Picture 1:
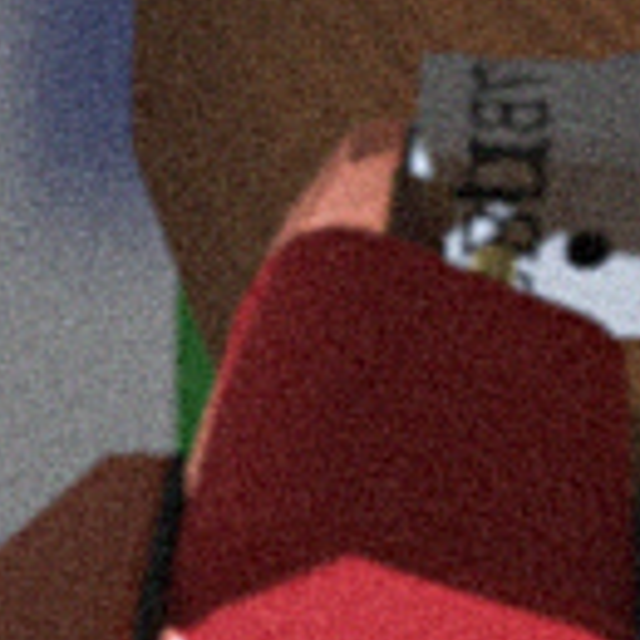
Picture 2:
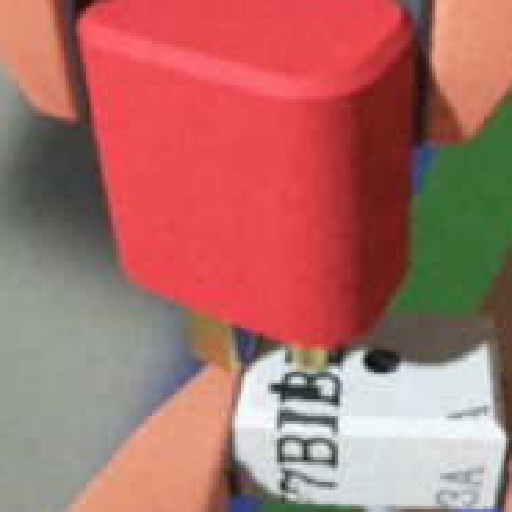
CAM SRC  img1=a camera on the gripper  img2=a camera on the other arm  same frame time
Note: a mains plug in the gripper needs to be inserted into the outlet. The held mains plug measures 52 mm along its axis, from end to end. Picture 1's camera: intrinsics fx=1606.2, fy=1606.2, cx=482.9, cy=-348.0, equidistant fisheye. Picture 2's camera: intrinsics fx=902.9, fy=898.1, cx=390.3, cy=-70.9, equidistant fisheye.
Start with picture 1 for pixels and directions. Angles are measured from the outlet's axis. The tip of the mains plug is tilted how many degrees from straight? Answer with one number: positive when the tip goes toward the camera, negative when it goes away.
+4°

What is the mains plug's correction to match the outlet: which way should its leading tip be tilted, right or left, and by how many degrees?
Left, 2 degrees

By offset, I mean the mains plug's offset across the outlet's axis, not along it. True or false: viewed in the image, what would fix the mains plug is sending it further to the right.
True

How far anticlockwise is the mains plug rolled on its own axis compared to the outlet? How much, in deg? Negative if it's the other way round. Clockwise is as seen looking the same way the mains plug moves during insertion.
-22
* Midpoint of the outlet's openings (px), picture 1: [530, 248]
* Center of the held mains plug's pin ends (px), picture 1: [441, 239]
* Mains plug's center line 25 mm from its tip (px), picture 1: [423, 414]
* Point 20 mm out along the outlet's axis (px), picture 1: [534, 373]
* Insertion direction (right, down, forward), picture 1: [0.01, -0.26, 0.97]
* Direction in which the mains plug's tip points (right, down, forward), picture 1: [0.05, -0.33, 0.94]
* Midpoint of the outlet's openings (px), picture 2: [337, 359]
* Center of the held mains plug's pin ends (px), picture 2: [271, 345]
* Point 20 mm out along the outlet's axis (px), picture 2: [339, 246]
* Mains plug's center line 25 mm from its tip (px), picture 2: [257, 208]
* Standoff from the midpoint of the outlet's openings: 0.7 mm
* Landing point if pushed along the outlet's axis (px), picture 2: [271, 349]
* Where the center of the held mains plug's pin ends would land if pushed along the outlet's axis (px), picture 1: [441, 235]
